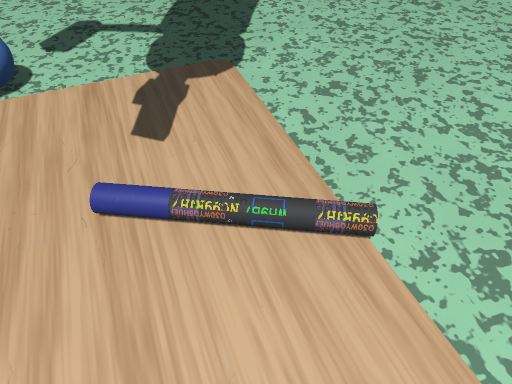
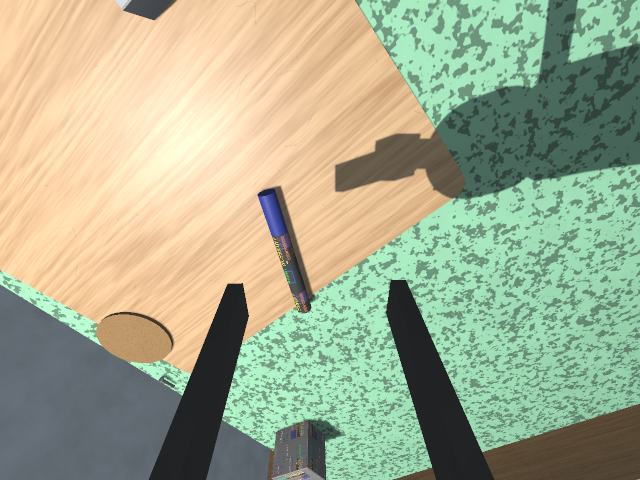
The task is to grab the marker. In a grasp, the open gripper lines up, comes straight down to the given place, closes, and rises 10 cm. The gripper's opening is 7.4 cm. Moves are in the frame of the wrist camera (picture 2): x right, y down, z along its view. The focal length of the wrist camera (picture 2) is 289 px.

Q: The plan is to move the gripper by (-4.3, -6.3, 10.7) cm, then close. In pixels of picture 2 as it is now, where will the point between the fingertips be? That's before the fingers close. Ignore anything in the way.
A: (269, 203)

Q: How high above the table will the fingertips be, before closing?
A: 0.8 cm

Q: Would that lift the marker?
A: Yes.

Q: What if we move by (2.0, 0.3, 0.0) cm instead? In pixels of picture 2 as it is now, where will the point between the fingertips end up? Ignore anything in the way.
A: (355, 304)

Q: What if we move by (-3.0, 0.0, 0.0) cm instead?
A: (260, 297)

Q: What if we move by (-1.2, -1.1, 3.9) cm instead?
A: (300, 269)

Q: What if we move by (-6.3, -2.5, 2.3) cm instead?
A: (212, 248)
